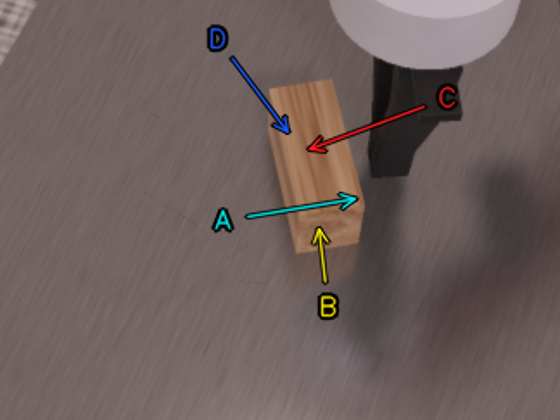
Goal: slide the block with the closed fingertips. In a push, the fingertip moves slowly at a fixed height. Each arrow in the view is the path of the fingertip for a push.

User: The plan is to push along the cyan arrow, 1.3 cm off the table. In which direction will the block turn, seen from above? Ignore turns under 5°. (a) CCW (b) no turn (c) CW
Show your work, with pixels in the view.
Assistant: The push goes from [247, 216] to [354, 199].
In the view, it goes mostly right.
The center of mass is at [313, 166]. Projected to the push's height, it's at [313, 173].
The push's line passes below the center of mass.
Pushing right, below the center of mass, turns it counterclockwise.
Answer: a
